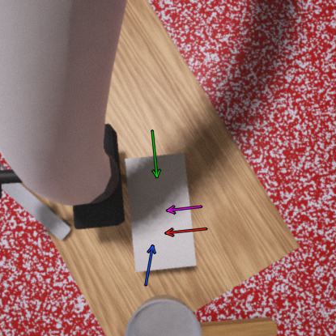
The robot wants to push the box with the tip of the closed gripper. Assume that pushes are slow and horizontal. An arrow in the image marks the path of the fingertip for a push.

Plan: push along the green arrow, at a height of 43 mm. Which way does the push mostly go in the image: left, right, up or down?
down

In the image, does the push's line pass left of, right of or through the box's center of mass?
Through it

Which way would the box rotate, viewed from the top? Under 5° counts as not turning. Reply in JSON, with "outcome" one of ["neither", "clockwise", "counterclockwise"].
{"outcome": "neither"}
